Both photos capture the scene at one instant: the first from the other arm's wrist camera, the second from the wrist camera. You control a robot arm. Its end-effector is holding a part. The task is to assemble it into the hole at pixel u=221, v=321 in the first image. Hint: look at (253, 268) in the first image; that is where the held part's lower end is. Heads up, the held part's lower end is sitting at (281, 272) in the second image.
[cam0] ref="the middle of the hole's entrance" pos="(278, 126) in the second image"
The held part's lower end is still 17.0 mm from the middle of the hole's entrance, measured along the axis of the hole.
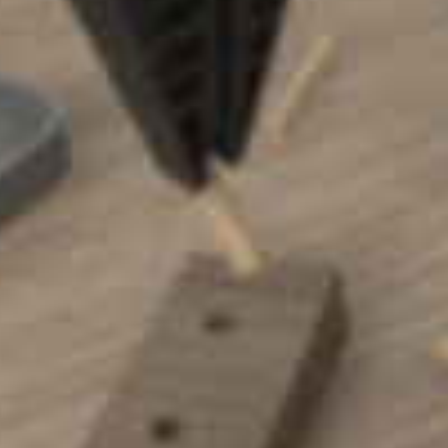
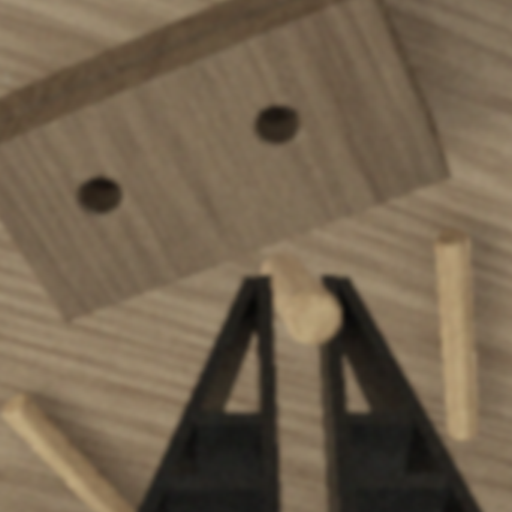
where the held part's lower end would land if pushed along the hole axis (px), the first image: (267, 345)
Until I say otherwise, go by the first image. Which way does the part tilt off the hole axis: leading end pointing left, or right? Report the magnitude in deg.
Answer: right, 17°
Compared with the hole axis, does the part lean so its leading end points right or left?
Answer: right
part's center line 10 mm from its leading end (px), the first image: (224, 216)
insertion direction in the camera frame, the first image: [0.10, 0.80, 0.59]
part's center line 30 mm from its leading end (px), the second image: (303, 304)
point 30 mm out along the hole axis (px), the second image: (290, 259)
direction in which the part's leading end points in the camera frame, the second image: [-0.03, -0.08, 1.00]
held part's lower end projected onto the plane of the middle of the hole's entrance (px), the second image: (276, 199)
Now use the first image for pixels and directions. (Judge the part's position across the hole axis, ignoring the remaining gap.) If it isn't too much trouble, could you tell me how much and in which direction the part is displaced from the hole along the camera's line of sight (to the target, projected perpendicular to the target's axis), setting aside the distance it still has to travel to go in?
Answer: 8.6 mm toward the camera
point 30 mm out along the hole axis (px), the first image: (193, 183)
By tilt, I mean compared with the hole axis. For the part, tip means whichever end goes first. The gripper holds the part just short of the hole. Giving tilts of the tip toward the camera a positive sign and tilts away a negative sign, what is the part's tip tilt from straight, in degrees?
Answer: +24°
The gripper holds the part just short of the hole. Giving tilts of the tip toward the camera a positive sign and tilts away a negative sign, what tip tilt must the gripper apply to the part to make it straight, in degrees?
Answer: -24°
